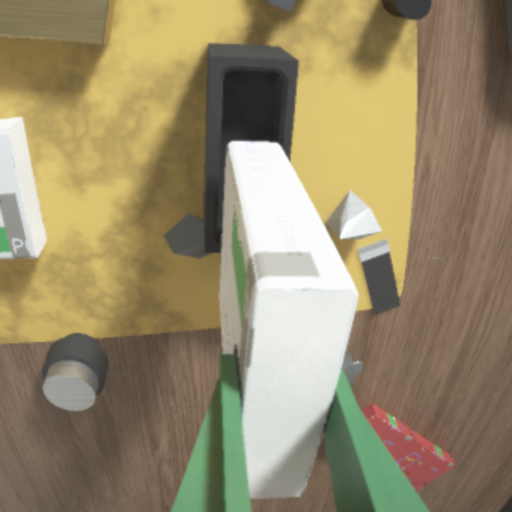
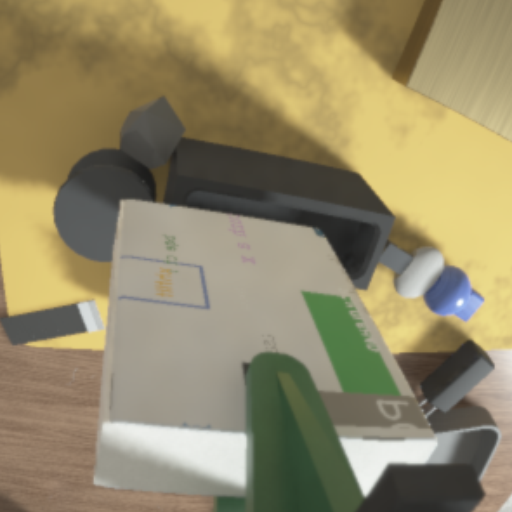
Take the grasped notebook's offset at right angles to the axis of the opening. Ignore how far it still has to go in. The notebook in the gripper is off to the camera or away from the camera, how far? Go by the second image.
To the camera, 12.4 mm.
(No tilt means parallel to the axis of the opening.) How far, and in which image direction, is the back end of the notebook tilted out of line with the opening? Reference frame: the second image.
2.1° to the right
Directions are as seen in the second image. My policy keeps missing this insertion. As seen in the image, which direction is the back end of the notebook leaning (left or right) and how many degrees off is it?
Right, 2.1 degrees
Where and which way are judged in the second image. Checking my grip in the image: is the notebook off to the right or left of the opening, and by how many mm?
Left, 23.8 mm
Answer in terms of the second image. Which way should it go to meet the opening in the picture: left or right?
Right
